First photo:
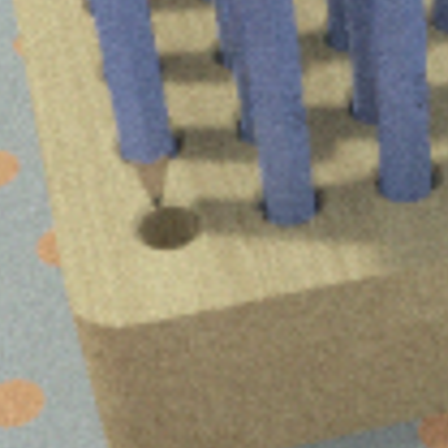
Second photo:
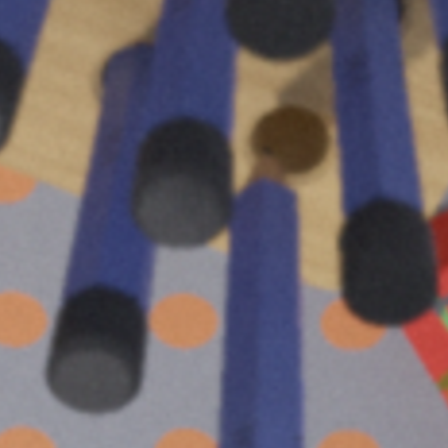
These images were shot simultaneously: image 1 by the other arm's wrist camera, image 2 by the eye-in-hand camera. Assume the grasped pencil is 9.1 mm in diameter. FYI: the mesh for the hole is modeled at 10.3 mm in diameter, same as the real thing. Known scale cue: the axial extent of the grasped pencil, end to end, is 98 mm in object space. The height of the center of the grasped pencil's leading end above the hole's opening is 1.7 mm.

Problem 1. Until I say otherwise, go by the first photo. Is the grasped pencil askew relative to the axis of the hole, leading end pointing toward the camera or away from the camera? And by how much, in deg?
0°
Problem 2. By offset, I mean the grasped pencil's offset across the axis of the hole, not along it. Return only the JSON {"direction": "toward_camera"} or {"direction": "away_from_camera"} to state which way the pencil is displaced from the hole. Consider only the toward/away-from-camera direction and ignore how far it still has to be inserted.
{"direction": "away_from_camera"}
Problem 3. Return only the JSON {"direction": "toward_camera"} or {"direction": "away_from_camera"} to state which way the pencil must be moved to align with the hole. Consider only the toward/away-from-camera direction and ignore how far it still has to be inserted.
{"direction": "toward_camera"}
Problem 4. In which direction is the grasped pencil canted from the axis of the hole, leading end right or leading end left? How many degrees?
0°
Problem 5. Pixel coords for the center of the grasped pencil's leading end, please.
(158, 206)
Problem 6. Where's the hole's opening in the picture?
(168, 223)
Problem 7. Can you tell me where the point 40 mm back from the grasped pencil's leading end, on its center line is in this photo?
(121, 18)
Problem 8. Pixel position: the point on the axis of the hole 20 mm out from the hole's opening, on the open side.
(151, 135)
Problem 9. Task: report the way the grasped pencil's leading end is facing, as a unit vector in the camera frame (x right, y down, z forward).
[-0.05, 0.66, 0.75]
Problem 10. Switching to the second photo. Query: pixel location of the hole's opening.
(290, 145)
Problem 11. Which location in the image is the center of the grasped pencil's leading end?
(267, 150)
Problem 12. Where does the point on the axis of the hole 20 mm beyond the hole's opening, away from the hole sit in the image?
(291, 231)
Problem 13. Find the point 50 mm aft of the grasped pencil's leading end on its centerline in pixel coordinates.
(262, 406)
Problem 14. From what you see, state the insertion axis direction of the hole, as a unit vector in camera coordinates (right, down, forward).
[-0.01, -0.48, 0.88]
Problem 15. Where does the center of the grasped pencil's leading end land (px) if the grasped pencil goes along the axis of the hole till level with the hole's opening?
(267, 143)
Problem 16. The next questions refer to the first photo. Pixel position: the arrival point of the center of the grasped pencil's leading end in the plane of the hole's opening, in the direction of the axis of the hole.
(159, 213)
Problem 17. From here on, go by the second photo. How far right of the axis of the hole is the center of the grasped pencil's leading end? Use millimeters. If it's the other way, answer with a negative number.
-2.9
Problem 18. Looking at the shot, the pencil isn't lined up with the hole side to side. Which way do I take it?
Right
